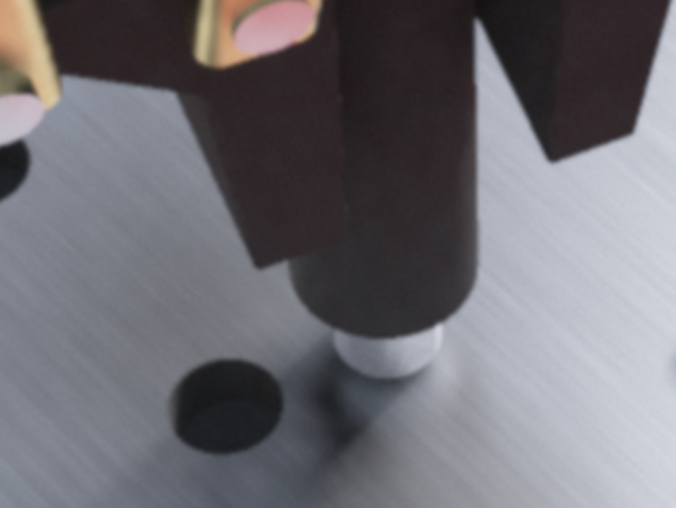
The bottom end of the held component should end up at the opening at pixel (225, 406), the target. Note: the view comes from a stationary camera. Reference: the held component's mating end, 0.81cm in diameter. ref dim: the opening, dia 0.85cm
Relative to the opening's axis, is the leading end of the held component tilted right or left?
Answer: Left
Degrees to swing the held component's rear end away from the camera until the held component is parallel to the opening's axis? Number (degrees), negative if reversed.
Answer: -1
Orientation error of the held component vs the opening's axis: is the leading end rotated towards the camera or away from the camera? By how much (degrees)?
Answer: 1° towards
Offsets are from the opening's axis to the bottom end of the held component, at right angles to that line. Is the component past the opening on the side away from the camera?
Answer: Yes
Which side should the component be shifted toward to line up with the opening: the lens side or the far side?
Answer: the lens side
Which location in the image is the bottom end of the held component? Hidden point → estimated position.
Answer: (387, 337)
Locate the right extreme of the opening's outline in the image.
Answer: (281, 396)
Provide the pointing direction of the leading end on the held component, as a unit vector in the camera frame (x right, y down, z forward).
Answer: [-0.07, 0.52, 0.85]
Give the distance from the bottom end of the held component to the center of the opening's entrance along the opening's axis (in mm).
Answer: 0.4
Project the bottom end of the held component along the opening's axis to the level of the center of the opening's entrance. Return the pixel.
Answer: (388, 340)
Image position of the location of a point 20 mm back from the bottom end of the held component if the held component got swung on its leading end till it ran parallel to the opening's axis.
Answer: (362, 166)
